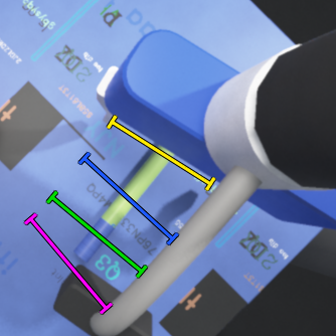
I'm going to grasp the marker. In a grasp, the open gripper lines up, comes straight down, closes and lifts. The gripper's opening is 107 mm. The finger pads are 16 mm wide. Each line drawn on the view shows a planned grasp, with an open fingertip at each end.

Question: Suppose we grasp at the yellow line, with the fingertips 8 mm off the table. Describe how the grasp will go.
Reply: It's held firmly, and lifts cleanly.
